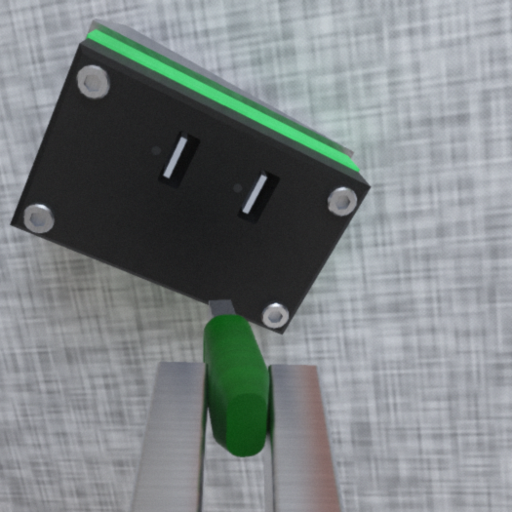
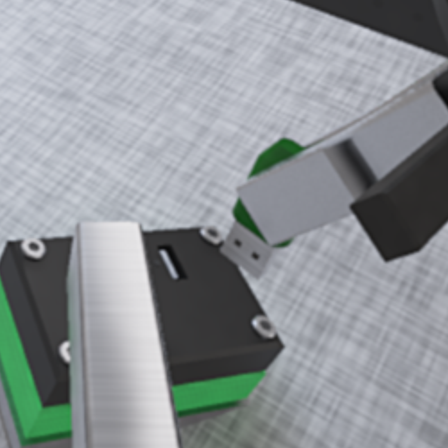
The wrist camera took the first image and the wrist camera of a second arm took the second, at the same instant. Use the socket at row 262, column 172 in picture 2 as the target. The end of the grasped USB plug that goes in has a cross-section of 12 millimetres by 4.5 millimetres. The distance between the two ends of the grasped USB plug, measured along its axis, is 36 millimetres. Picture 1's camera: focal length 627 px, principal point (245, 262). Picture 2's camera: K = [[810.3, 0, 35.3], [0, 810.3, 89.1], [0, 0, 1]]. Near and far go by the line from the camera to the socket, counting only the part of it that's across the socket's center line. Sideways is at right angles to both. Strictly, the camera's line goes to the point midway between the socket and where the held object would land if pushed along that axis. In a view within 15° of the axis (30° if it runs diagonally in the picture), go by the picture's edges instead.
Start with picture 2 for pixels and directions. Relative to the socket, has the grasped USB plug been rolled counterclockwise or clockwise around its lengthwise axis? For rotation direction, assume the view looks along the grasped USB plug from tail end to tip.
Counterclockwise

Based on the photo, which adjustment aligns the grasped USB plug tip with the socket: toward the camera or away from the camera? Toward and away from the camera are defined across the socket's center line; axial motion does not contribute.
Away

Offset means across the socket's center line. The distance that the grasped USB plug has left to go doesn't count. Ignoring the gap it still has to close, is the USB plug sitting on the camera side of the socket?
Yes

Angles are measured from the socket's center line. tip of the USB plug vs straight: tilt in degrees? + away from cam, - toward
-5.3°

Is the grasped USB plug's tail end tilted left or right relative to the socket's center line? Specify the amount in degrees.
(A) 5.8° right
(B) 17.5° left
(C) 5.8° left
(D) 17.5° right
C

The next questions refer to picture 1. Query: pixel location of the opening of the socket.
(258, 197)

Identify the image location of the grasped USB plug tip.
(219, 327)

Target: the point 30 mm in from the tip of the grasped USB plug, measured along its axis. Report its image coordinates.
(240, 404)

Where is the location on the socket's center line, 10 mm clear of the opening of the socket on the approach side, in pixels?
(263, 212)

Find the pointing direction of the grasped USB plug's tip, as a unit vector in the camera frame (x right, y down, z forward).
[-0.15, -0.30, 0.94]

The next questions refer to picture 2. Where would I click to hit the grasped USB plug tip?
(242, 262)

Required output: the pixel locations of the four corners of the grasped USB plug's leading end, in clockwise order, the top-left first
(219, 251), (228, 245), (266, 274), (257, 281)

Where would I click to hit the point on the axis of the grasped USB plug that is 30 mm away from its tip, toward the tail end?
(289, 170)

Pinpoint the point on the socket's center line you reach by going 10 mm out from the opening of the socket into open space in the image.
(185, 240)

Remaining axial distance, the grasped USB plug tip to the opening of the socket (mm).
26.9 mm

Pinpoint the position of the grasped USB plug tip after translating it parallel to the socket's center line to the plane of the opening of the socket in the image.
(200, 323)

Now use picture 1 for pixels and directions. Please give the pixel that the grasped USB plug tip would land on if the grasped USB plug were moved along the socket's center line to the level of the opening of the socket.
(214, 270)

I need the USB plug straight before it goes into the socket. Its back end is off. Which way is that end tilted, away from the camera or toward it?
Toward the camera.

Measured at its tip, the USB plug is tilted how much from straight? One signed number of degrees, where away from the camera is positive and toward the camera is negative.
+6.1°
